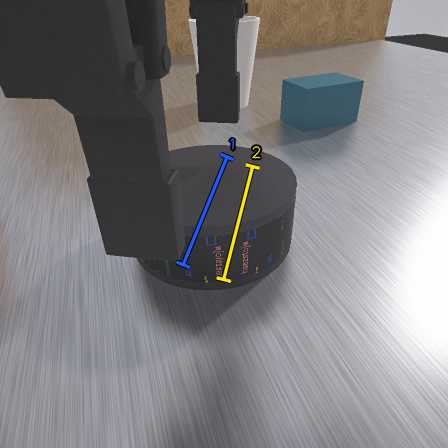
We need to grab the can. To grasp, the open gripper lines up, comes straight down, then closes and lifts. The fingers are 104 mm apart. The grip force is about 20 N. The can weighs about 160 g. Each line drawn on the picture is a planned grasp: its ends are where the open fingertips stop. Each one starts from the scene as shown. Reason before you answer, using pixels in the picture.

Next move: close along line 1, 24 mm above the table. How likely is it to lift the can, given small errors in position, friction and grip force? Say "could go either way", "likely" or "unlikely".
Open fingertips: (183, 264) and (227, 157)
Way in: clear.
The fingers overlap it by 11 mm from their tips.
Width at the pads: 84 mm
Once gripped, the pads press on it head-on.
Weight: about 160 g
Center of mass: (211, 208), 0 mm horizontally from the middle of where it's gripped
The pads can hold that.
Answer: likely

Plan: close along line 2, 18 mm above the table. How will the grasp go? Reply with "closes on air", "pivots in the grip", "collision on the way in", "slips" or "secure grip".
Open fingertips: (223, 279) and (252, 166)
Way in: clear.
The fingers overlap it by 17 mm from their tips.
Width at the pads: 83 mm
Once gripped, the pads press on it about 10° from head-on.
Weight: about 160 g
Center of mass: (211, 208), 16 mm horizontally from the middle of where it's gripped
The pads can hold that.
Answer: secure grip
